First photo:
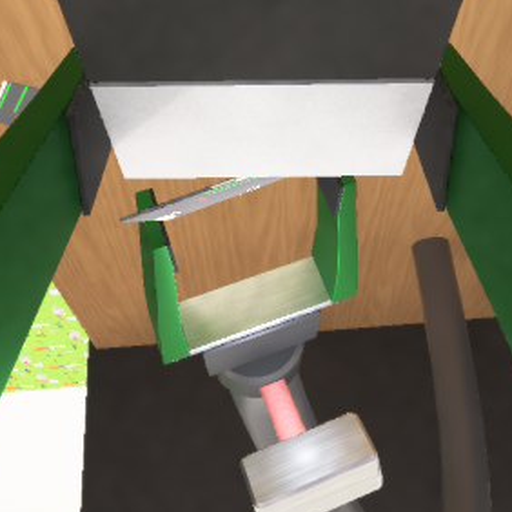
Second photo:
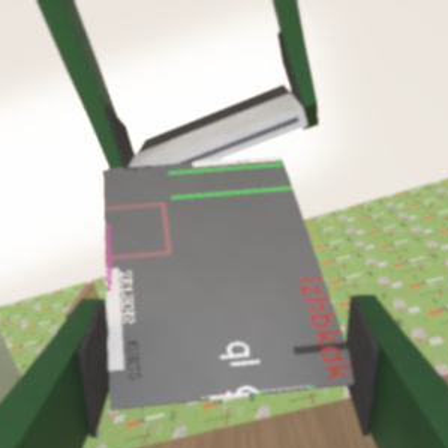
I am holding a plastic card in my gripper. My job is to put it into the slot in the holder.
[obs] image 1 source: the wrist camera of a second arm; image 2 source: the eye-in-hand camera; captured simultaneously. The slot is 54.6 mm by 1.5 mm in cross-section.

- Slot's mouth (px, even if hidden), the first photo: (263, 164)
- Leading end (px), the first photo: (236, 178)
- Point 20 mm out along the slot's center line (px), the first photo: (263, 203)
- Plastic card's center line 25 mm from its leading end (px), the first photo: (240, 183)
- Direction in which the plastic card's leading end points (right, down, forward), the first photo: [0.00, -0.10, -1.00]
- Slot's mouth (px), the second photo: (212, 152)
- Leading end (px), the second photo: (192, 163)
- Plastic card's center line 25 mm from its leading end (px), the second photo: (202, 216)
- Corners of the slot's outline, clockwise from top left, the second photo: (132, 180), (295, 117), (296, 122), (134, 185)
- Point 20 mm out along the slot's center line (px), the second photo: (211, 167)
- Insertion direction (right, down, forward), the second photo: [0.02, -0.50, 0.86]
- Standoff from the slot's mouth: 6.0 mm
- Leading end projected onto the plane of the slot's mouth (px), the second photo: (193, 158)
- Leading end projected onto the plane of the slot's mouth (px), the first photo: (235, 166)
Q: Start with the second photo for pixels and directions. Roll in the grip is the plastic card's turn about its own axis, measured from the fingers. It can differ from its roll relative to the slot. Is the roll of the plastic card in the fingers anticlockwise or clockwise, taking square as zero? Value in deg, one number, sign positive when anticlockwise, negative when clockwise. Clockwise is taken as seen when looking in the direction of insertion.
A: -2
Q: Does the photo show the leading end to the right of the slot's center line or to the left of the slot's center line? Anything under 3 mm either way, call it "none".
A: Left
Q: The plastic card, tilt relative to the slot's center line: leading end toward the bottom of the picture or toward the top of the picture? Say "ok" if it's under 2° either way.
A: Up
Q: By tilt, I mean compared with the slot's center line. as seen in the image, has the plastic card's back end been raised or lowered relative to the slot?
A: it's been lowered.
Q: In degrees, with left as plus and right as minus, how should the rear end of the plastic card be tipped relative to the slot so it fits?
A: +8°
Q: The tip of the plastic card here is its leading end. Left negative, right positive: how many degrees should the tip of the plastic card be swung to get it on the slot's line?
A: 8°
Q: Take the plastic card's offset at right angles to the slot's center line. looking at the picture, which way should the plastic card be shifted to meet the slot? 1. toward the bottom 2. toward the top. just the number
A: 2
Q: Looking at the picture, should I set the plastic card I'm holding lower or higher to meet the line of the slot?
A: higher
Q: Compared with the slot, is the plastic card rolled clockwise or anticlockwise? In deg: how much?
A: 19° clockwise
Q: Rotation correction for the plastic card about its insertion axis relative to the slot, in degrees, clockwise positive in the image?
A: -19
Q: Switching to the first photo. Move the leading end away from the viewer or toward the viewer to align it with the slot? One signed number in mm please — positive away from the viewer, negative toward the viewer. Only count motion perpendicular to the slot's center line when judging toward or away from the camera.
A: 0.0
